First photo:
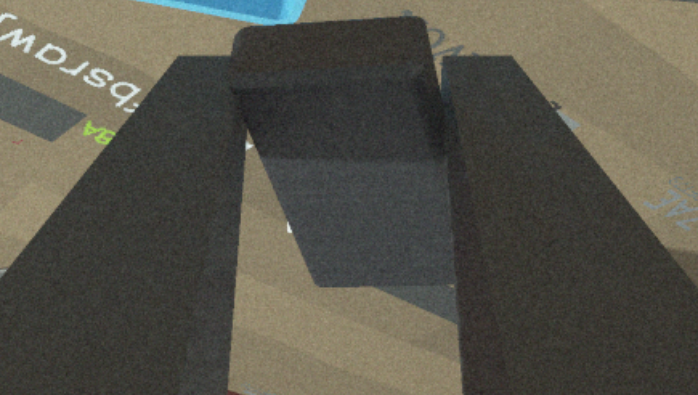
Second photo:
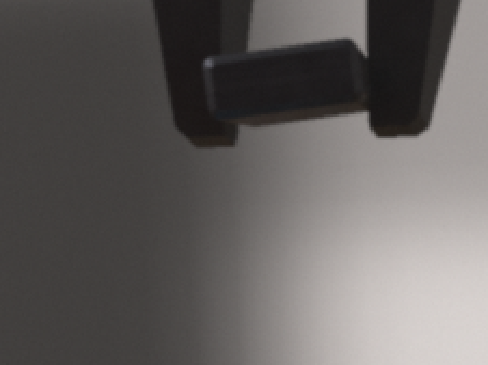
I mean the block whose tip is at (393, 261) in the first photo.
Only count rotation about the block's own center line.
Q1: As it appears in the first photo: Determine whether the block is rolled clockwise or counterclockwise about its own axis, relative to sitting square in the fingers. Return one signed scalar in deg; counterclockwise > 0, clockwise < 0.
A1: -5

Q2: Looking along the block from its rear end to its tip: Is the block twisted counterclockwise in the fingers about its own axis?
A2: No

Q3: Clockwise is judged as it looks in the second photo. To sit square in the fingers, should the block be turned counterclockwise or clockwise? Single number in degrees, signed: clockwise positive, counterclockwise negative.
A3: +5
